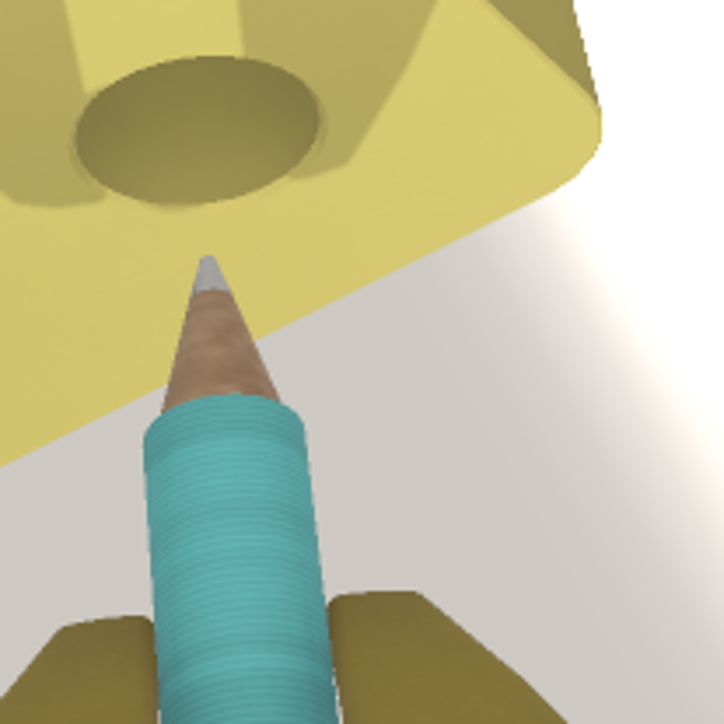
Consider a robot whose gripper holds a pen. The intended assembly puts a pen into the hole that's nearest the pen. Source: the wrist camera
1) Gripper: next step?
Tilt the pen's back end 2.4° away from the camera, pivoting on its leading end. Move the pen 4.4 mm toward the camera. Then guide it straight in.
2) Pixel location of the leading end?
(207, 259)
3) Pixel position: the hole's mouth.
(198, 138)
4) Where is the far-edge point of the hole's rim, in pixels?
(208, 209)
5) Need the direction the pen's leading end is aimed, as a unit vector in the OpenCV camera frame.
[-0.10, -0.79, 0.60]
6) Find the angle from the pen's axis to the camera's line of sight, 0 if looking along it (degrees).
53.7
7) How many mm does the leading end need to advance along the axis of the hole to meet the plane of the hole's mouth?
7.3 mm
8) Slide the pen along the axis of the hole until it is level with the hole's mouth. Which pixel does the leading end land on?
(196, 176)
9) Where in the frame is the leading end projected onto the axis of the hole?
(210, 223)
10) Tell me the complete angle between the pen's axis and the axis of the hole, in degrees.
3.0
